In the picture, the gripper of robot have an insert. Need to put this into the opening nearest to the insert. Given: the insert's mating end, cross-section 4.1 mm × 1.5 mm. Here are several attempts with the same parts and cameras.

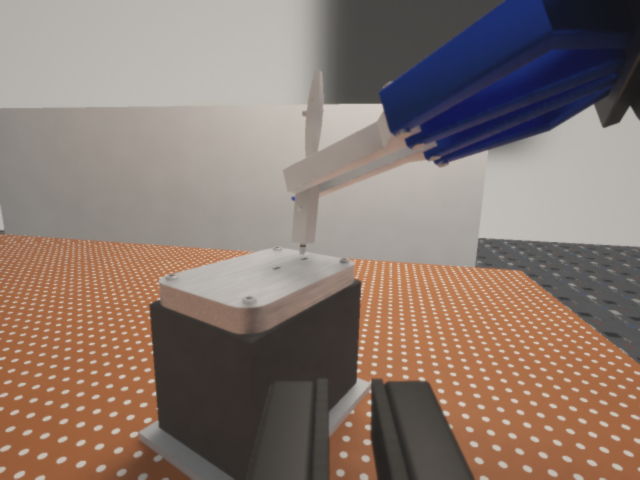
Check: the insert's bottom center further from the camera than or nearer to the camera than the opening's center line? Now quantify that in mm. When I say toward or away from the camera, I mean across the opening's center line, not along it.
Further, 1 mm
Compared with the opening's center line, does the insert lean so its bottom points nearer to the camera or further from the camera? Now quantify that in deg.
Nearer, 8°
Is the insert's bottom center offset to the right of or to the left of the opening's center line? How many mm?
Left, 1 mm

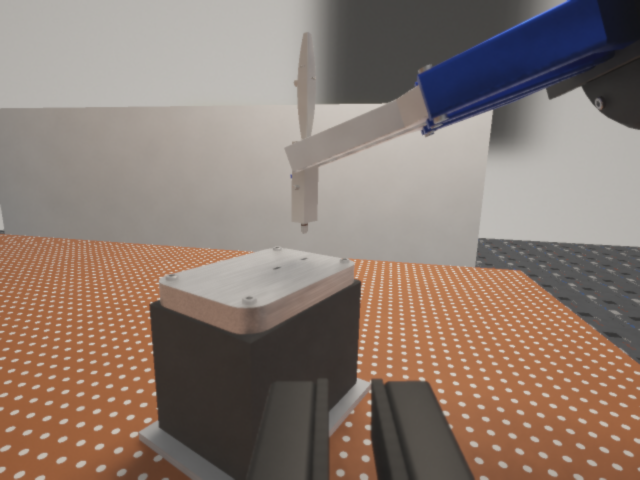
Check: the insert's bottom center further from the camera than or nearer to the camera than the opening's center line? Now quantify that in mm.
0 mm
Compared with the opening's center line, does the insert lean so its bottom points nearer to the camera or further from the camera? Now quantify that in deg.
0°
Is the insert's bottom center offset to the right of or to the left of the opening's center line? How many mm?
0 mm

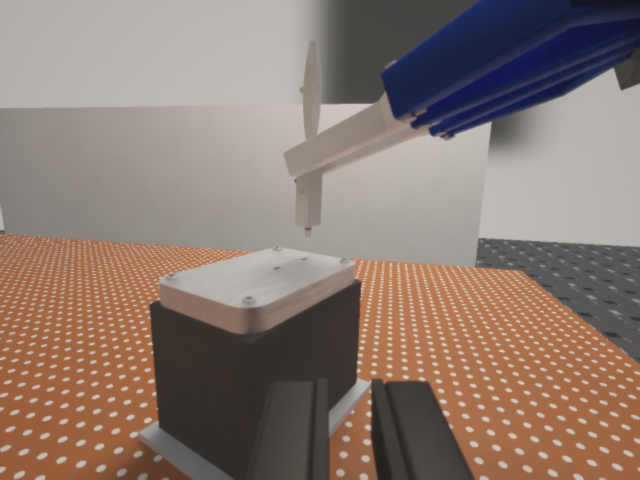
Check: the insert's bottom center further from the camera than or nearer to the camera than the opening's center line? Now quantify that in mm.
Further, 1 mm
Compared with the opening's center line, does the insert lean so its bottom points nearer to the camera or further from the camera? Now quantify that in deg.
Nearer, 1°
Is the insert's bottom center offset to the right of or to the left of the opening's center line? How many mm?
Right, 2 mm

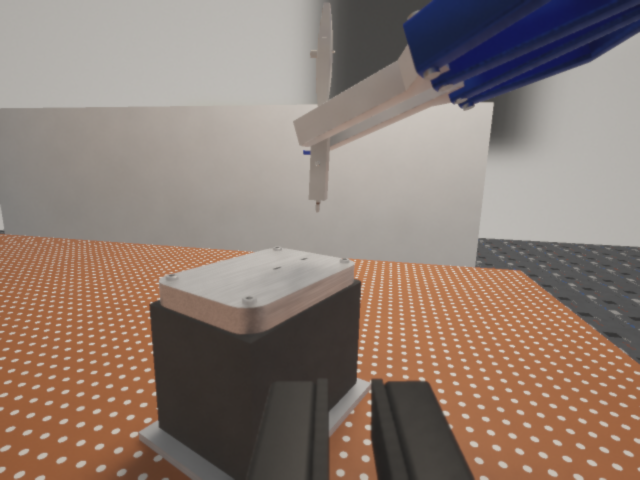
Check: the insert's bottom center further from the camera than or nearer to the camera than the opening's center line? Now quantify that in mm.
Nearer, 3 mm
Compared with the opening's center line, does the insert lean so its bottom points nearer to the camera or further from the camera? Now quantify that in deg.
0°
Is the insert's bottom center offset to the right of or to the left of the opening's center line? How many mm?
Right, 6 mm

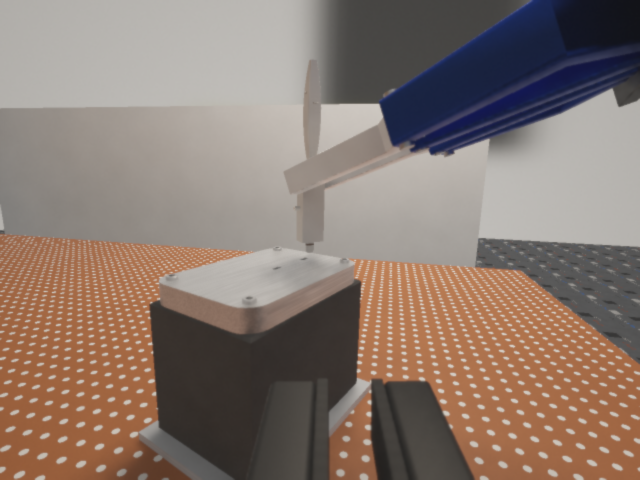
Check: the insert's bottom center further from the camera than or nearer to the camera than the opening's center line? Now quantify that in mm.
Further, 2 mm
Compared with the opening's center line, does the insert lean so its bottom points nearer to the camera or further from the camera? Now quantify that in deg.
0°
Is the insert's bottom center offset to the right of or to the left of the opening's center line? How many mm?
Right, 3 mm

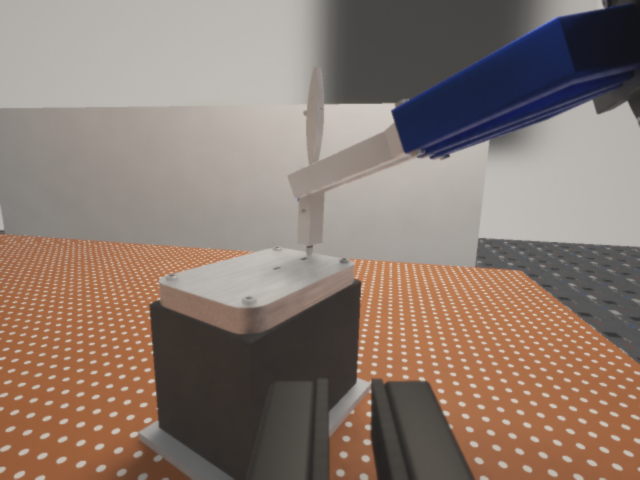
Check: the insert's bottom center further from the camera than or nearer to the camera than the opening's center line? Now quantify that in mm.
Further, 4 mm
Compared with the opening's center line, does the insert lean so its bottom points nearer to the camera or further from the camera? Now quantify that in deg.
Nearer, 2°
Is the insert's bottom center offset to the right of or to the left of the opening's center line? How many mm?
Right, 2 mm
